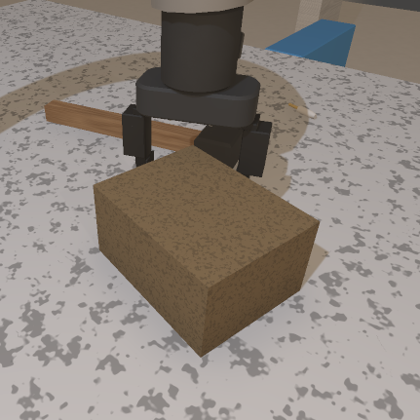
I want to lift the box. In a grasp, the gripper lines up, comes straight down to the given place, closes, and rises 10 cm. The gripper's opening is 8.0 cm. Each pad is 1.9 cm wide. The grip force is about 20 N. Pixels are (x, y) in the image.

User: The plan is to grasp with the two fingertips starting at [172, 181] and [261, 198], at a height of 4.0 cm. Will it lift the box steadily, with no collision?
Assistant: No.
